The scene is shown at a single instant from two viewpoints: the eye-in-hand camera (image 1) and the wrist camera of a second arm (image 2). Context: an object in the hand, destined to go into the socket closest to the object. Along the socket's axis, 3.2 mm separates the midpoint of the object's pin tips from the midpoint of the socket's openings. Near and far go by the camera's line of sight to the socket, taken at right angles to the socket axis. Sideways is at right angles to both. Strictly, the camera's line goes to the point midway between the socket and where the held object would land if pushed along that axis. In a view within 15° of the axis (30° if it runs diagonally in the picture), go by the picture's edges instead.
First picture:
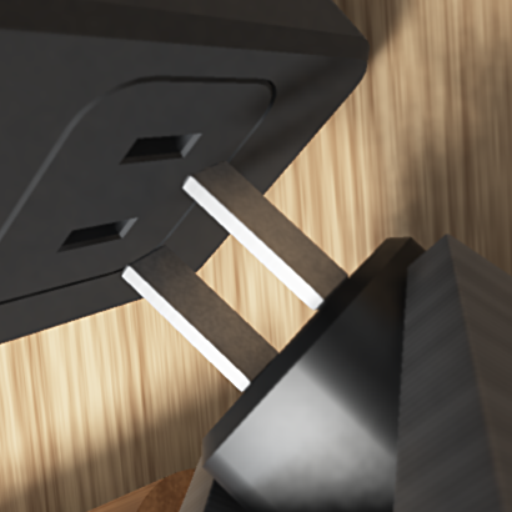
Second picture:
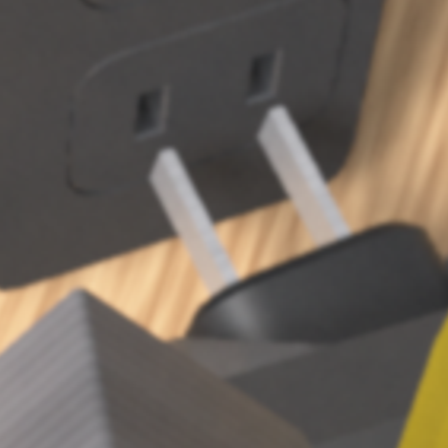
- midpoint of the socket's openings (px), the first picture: (129, 193)
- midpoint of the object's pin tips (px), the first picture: (171, 216)
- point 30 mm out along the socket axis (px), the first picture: (315, 454)
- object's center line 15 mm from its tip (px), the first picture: (280, 319)
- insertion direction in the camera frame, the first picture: [-0.61, -0.75, 0.25]
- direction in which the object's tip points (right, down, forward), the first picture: [-0.74, -0.67, 0.09]
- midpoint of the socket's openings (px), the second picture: (207, 95)
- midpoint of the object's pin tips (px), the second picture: (214, 139)
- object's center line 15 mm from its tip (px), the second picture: (280, 265)
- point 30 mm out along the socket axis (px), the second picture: (339, 328)
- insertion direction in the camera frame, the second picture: [-0.34, -0.75, 0.57]
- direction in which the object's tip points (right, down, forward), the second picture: [-0.39, -0.84, 0.38]
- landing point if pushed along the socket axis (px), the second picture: (201, 116)
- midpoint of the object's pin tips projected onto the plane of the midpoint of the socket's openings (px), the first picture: (153, 191)
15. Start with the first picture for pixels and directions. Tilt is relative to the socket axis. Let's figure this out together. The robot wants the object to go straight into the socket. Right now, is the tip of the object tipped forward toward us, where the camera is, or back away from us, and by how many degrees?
Forward toward us, 7 degrees.
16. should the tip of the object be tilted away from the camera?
yes
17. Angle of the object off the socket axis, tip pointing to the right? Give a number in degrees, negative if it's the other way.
-10
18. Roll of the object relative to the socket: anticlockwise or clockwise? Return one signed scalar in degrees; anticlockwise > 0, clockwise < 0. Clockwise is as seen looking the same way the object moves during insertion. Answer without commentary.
0
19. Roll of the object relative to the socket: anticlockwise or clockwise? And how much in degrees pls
0 degrees
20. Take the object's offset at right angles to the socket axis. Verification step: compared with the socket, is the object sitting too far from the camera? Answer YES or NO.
YES
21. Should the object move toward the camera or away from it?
toward
